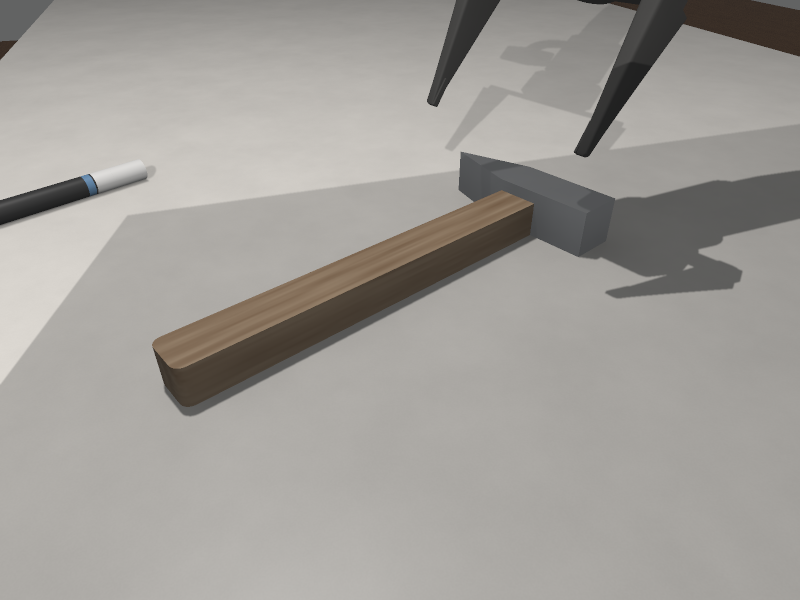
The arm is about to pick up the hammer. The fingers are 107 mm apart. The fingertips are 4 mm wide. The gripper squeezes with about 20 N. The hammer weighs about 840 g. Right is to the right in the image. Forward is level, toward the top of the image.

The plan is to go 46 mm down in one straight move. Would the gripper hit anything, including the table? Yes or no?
No
